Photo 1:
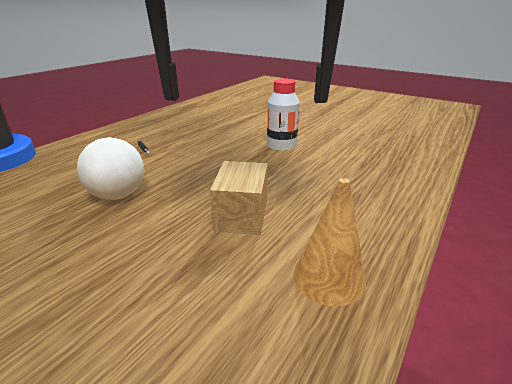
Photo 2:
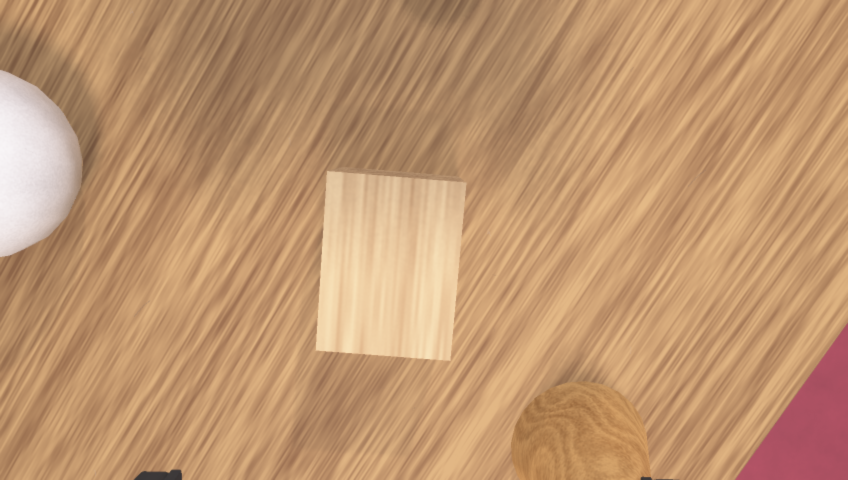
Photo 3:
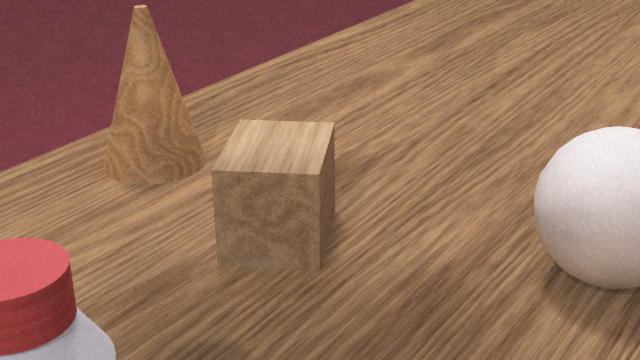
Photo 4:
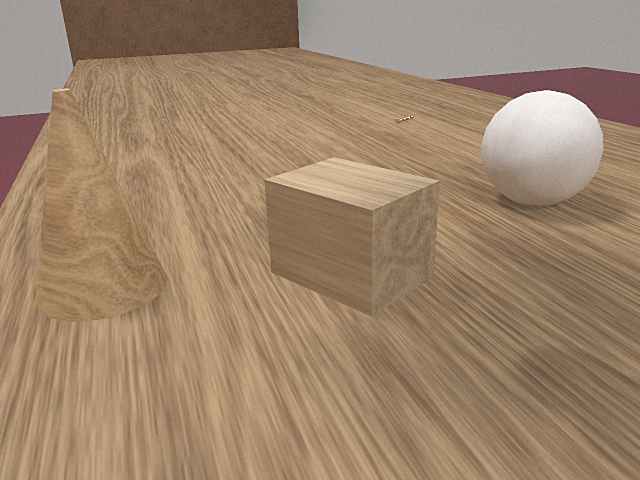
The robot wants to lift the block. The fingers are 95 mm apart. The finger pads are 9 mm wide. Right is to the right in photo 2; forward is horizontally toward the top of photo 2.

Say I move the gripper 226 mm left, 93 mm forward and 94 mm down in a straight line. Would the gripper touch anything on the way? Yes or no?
Yes
